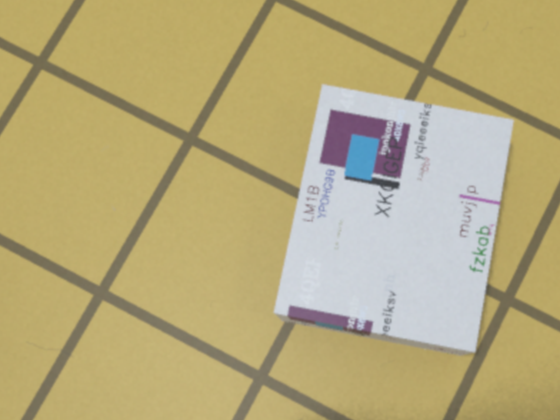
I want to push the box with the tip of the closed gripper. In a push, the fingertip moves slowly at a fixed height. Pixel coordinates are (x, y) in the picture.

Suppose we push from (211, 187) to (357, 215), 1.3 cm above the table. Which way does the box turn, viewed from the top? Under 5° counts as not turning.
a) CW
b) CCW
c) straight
c
